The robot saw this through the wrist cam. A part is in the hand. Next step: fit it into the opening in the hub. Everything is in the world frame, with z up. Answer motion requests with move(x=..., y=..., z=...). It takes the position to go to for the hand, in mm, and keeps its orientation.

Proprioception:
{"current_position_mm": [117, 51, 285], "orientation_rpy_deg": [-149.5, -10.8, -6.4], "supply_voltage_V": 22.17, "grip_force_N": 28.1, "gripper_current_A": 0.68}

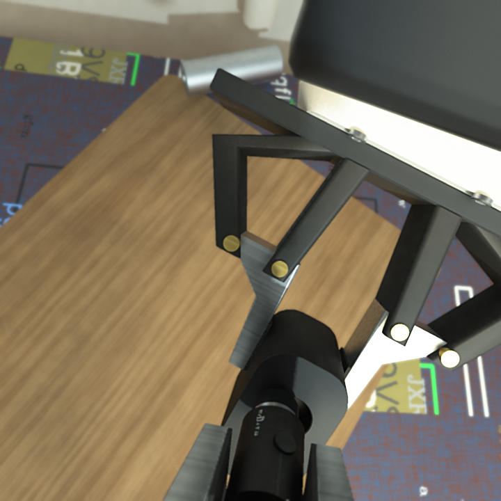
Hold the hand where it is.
move(x=117, y=51, z=285)
